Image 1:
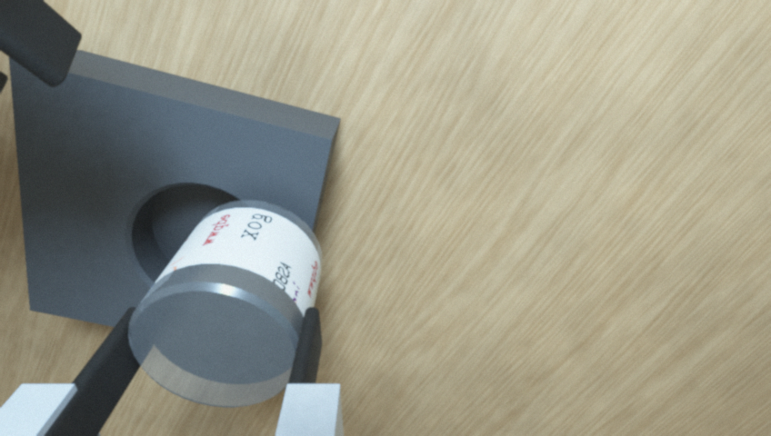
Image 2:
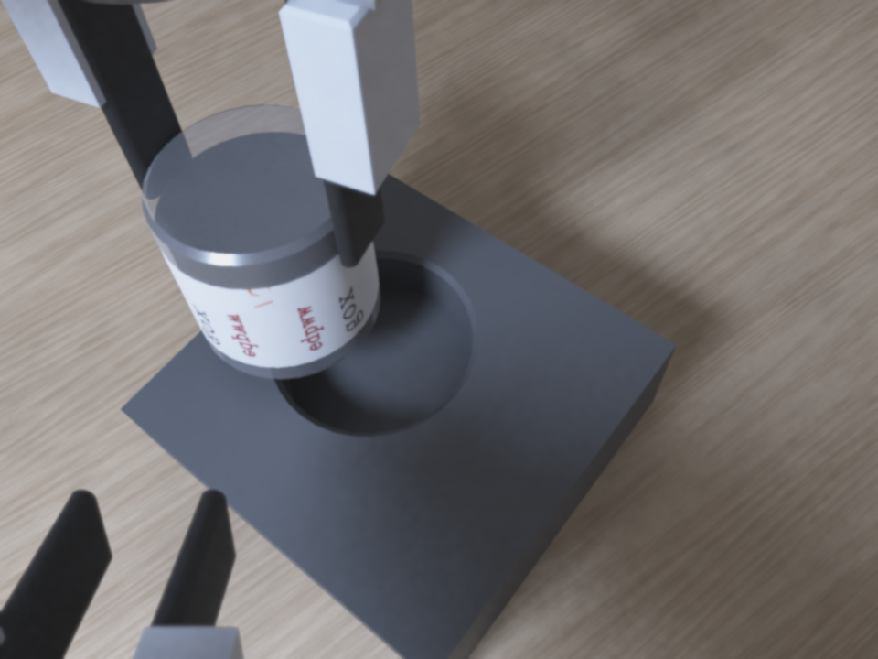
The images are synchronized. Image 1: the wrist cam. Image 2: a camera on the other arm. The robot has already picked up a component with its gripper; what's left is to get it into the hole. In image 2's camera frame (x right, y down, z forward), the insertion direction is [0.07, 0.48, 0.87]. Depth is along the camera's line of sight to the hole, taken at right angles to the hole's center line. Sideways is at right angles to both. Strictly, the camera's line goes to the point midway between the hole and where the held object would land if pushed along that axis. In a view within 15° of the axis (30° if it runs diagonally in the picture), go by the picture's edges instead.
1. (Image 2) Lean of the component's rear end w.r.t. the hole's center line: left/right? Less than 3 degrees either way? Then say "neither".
right

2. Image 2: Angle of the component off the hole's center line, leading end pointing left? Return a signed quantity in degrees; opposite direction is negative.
+4

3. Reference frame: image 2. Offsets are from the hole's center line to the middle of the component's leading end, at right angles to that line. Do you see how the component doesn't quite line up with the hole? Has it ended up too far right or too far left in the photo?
It's ended up too far left.

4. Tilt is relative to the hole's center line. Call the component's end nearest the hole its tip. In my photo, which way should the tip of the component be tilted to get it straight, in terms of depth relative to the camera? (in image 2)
Away from the camera

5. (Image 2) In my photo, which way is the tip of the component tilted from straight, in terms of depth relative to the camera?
Toward the camera

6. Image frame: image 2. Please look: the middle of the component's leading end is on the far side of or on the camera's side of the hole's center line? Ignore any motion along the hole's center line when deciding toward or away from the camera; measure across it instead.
far side

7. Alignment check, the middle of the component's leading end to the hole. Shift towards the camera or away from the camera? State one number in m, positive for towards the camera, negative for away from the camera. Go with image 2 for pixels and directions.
+0.0204
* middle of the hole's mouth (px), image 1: [200, 251]
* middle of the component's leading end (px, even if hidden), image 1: [259, 254]
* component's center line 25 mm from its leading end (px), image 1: [244, 288]
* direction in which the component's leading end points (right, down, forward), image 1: [0.00, -0.49, 0.87]
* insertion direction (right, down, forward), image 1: [-0.01, -0.41, 0.91]
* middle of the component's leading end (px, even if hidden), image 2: [292, 304]
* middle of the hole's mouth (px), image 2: [373, 337]
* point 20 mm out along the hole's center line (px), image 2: [363, 307]
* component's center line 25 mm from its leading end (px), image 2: [277, 258]
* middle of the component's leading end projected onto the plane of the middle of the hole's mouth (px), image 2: [295, 311]
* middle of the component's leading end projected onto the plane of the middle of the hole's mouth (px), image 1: [261, 249]
